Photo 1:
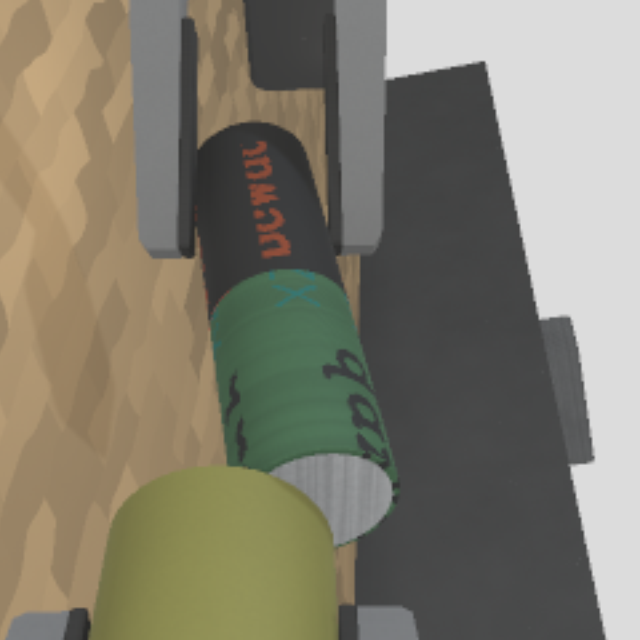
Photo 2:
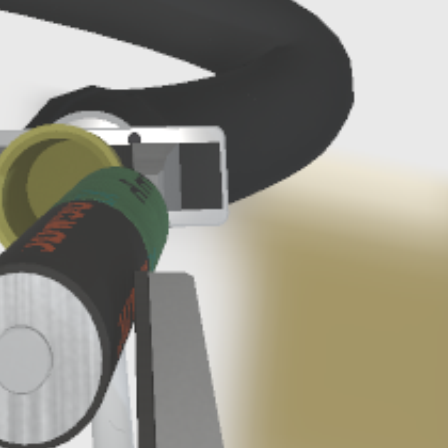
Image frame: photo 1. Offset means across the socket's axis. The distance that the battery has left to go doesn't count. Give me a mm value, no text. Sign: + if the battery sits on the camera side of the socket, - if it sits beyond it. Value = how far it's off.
5

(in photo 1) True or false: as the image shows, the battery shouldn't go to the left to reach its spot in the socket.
False

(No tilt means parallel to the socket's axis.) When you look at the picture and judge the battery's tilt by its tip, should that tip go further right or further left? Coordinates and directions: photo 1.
The tip should go further left.

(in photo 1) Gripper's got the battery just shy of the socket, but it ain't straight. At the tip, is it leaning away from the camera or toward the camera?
Away

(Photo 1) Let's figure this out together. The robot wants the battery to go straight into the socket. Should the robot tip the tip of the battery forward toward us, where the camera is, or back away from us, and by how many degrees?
Forward toward us, 8 degrees.

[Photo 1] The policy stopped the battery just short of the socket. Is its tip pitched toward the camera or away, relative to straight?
Its tip is pitched away from the camera.
